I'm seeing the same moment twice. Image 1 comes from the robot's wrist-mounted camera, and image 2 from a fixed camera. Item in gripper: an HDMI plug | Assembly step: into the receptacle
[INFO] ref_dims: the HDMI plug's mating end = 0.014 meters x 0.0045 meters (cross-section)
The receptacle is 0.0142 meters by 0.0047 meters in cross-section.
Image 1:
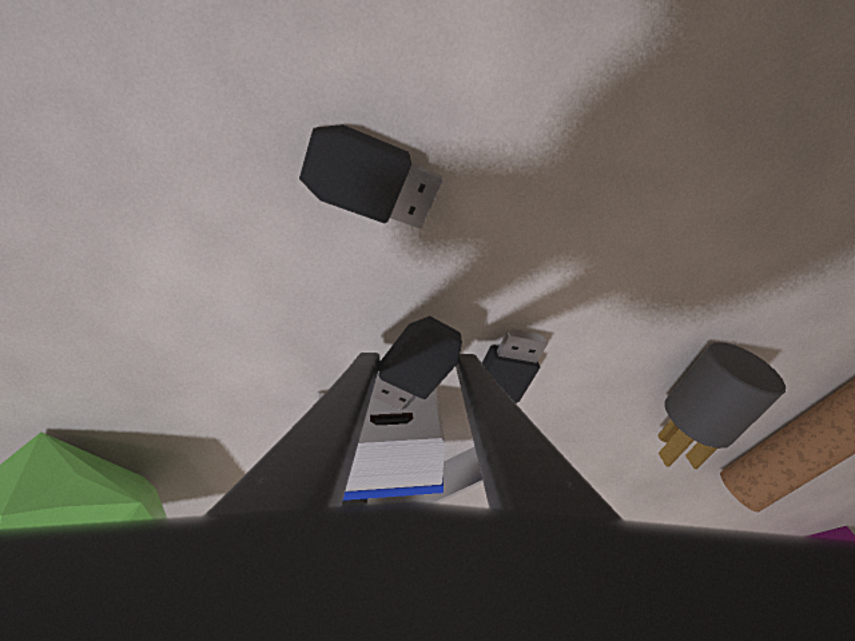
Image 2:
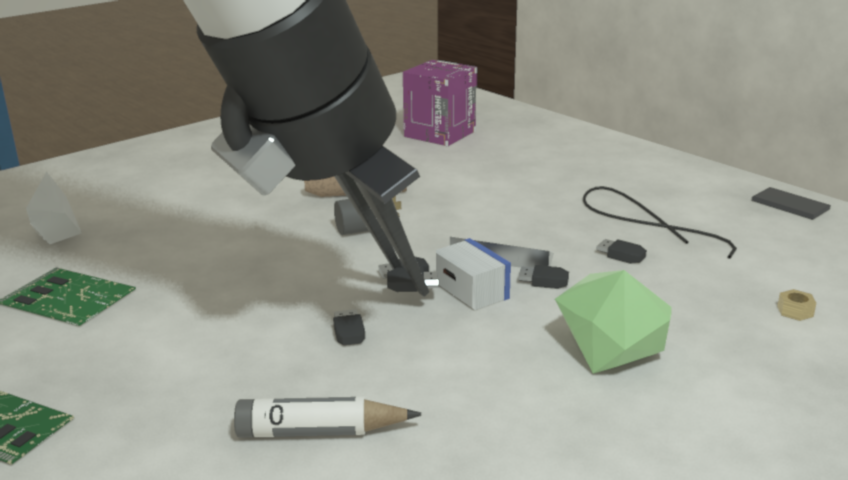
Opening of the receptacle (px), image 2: (449,273)
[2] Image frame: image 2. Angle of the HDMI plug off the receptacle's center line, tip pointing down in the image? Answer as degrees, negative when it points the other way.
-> 17
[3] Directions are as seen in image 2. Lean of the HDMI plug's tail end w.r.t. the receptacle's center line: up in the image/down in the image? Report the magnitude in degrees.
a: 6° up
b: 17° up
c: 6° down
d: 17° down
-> b
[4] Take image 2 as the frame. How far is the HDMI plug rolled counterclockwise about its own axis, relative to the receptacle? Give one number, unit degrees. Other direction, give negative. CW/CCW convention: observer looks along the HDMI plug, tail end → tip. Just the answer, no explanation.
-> -5
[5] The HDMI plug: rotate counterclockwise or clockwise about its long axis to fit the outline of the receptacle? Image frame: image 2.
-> Counterclockwise
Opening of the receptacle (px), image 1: (391,419)
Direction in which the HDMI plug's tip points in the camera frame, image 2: [1.00, -0.03, 0.02]
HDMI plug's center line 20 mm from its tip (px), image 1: (422,357)
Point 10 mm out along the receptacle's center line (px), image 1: (391,398)
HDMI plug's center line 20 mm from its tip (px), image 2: (406,279)
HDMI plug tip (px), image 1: (387,399)
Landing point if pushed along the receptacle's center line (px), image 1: (388,419)
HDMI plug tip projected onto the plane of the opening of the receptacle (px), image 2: (450,274)
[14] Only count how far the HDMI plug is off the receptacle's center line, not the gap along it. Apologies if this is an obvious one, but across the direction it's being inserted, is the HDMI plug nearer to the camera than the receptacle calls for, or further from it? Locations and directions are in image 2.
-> nearer
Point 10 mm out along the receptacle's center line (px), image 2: (436,278)
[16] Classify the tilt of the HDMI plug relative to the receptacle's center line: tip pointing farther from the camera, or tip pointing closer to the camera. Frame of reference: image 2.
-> Closer
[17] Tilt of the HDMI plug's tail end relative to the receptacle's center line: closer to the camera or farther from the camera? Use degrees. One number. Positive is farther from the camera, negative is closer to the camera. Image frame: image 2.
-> 28
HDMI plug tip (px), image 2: (438,278)
